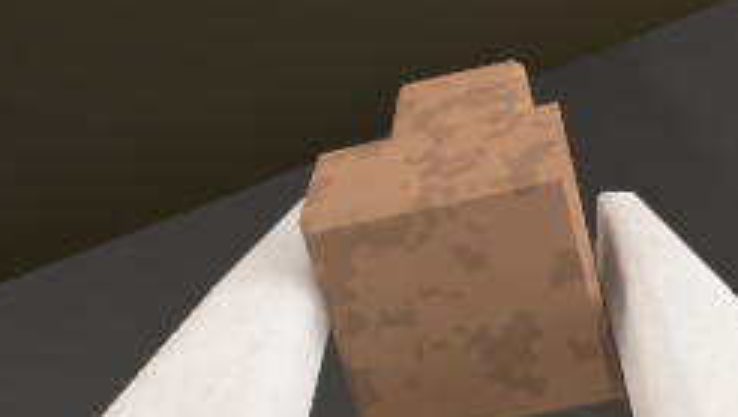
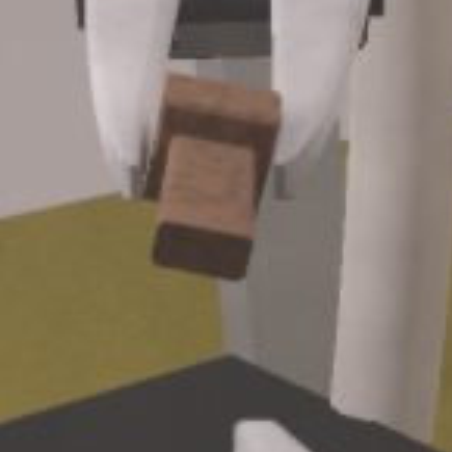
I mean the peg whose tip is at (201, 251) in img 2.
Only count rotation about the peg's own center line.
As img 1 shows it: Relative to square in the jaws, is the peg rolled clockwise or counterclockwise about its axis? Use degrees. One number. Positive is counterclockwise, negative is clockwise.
13
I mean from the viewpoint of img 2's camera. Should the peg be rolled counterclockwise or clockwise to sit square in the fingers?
counterclockwise
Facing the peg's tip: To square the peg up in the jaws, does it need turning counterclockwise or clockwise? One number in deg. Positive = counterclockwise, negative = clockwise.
13
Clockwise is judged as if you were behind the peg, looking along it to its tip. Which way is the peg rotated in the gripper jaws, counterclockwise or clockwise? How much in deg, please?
13° counterclockwise
